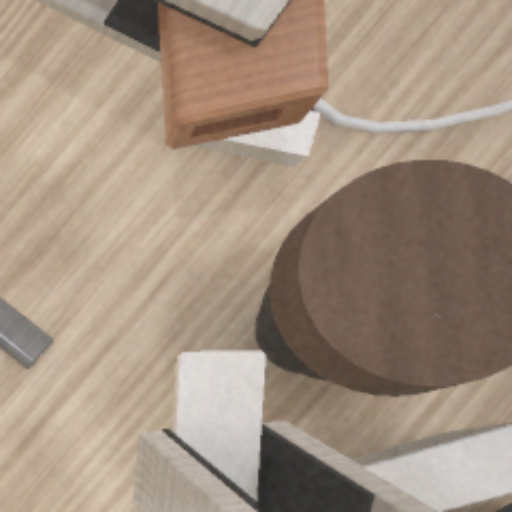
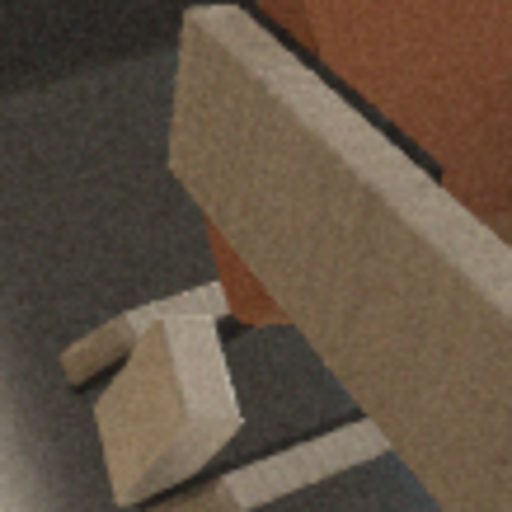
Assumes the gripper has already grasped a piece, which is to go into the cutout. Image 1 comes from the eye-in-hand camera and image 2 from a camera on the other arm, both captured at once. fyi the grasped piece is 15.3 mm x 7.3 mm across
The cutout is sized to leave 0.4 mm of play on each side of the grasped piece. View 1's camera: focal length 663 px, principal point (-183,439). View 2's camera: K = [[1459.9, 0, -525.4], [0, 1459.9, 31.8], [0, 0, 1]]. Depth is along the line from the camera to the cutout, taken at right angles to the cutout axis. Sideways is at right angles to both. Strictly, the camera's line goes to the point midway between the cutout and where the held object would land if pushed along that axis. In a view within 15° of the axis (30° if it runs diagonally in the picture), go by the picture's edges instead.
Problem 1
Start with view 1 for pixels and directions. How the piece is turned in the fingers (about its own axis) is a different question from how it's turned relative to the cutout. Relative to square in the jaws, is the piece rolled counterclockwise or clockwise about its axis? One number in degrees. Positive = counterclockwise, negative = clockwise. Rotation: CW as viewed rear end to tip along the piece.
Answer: 19
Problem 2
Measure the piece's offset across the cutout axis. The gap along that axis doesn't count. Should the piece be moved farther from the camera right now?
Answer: Yes
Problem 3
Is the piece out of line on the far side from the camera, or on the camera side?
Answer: On the camera side, 5.3 mm.
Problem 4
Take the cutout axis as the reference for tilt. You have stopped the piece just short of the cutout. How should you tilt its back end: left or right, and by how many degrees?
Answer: Right, 6°
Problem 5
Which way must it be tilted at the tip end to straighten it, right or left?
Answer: left
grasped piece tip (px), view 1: (219,352)
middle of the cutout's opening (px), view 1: (236,124)
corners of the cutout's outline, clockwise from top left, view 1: (195,127), (286,107), (276,121), (189,139)
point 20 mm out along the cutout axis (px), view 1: (240,220)
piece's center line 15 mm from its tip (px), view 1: (215,422)
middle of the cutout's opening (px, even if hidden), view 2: (293,210)
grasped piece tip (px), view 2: (199,367)
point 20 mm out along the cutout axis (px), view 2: (227,266)
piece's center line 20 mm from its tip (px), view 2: (162,413)
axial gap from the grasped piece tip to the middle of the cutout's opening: 47.6 mm
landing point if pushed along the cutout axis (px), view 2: (351,261)
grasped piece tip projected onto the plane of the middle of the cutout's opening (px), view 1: (207,124)
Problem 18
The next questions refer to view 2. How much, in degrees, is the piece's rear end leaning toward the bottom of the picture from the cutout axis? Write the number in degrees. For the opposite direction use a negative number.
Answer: 6
